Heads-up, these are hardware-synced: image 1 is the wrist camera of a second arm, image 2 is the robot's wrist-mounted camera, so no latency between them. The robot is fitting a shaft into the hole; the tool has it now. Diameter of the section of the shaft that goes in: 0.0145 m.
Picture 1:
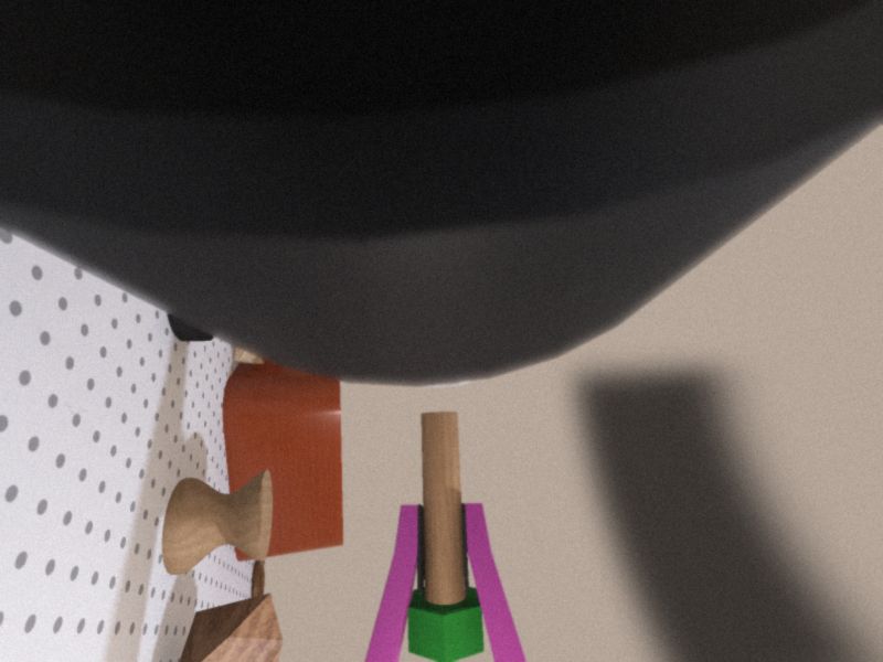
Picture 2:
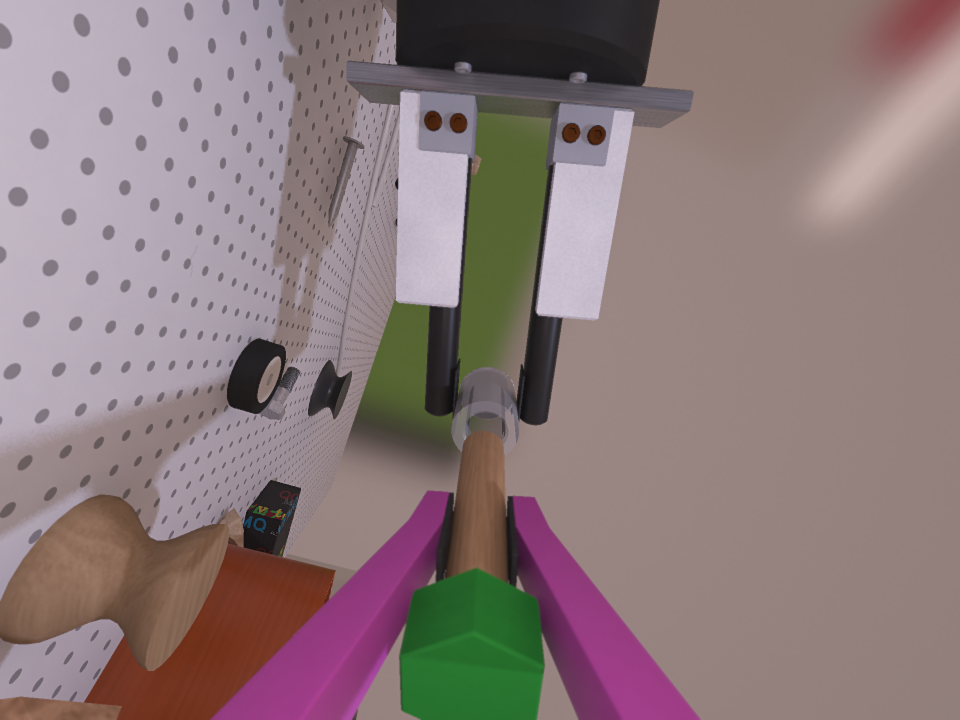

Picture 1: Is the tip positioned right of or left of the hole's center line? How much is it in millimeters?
0 mm

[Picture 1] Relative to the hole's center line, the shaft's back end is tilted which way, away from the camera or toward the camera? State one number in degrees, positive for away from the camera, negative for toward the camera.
0.4
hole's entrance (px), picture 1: x=439, y=383
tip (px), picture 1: x=439, y=412
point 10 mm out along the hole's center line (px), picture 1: x=440, y=408
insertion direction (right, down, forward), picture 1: [-0.03, -0.96, 0.27]
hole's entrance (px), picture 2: x=485, y=431
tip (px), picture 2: x=483, y=448
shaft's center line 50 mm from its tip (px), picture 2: x=477, y=564
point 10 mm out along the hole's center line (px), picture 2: x=484, y=446
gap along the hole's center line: 12 mm
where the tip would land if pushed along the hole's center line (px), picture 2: x=484, y=431
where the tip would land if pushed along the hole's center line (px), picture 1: x=438, y=383

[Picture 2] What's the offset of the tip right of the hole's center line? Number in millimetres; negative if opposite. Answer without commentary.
0
